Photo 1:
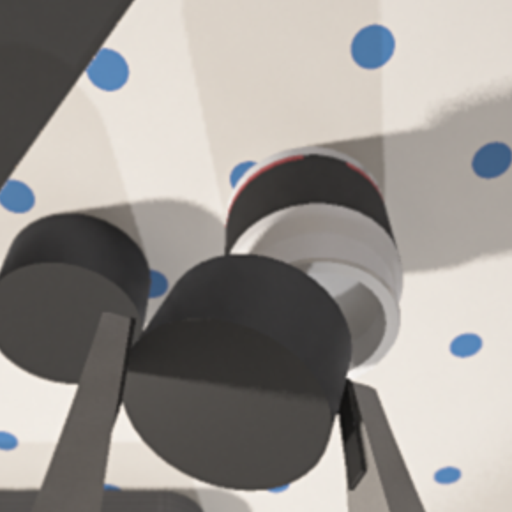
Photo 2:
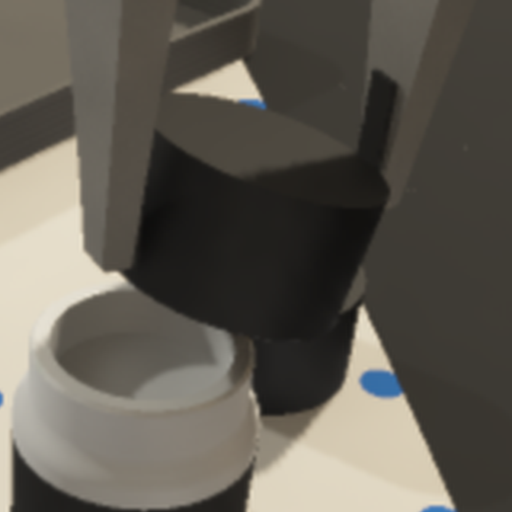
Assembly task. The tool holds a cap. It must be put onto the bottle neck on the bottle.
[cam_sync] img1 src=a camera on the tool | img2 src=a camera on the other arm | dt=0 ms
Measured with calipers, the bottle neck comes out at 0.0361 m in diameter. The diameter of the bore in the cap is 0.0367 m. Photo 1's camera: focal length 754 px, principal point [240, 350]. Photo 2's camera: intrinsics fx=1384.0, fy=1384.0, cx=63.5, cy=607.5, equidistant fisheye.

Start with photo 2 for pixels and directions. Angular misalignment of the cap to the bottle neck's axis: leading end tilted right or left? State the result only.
Left
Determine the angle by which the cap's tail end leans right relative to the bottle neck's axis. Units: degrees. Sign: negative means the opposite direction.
13
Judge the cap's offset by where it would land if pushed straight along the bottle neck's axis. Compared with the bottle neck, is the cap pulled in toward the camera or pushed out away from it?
Pushed out
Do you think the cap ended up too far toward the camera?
No
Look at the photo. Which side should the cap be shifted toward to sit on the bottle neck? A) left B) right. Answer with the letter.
A
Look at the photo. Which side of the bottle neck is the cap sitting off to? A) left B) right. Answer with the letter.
B
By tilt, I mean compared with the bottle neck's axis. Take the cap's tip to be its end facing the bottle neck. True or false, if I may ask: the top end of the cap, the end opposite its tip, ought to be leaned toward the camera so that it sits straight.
True
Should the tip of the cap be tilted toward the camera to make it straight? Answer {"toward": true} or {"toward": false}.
{"toward": false}
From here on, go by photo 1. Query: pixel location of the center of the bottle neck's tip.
[317, 328]
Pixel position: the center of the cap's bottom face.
[255, 339]
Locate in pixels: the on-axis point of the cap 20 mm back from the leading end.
[227, 400]
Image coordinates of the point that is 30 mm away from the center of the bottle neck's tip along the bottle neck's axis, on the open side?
[328, 430]
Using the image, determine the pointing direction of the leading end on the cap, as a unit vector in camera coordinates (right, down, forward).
[0.27, -0.57, 0.78]
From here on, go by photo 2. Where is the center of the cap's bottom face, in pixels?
[220, 276]
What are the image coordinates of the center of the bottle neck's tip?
[142, 341]
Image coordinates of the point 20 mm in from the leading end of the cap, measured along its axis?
[262, 165]
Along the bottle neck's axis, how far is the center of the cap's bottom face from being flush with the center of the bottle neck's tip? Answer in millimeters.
9 mm
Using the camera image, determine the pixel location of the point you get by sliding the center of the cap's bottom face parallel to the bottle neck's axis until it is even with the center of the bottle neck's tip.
[215, 319]
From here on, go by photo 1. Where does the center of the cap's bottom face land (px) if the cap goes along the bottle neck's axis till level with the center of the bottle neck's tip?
[254, 313]
